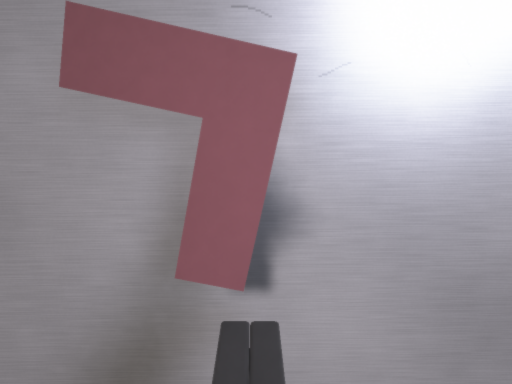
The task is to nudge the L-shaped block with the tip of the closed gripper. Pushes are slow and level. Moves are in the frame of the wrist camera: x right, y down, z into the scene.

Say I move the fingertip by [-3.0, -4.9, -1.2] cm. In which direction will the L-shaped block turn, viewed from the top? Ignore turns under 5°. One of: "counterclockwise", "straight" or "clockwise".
clockwise

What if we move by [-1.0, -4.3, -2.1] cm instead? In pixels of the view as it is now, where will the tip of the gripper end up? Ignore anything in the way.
[220, 238]

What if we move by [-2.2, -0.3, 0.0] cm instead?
[195, 328]
